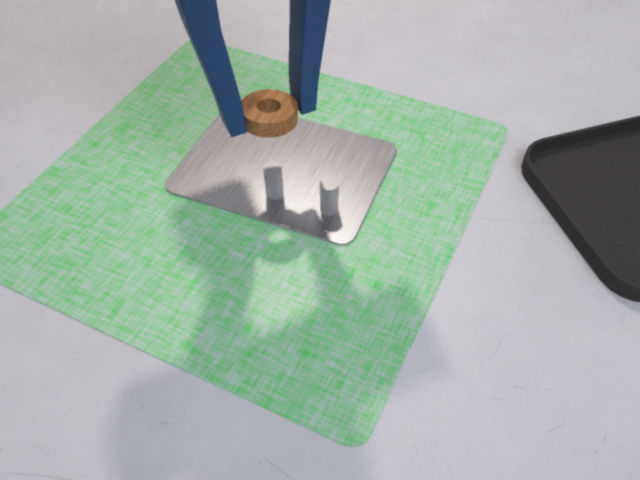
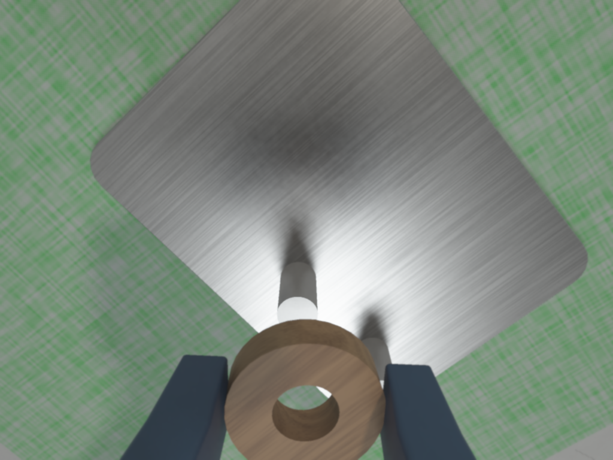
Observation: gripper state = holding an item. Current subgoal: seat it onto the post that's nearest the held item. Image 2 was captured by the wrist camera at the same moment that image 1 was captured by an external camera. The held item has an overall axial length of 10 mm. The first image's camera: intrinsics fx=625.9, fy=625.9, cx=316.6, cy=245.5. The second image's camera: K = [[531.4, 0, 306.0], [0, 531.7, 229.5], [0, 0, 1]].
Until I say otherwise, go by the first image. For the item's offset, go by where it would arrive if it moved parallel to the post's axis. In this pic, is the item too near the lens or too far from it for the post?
Too far
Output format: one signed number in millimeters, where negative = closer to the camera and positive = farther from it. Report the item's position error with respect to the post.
3.0
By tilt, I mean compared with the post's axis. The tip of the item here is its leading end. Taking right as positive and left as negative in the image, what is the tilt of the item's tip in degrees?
-2°
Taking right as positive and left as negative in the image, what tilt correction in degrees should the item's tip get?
2°
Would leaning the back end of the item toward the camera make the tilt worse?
No
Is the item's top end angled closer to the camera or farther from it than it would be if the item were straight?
It's angled farther from the camera.
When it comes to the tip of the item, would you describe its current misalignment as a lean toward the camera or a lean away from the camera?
Toward
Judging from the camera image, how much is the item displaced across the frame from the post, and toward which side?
0.8 mm toward the right
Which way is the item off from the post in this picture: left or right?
right
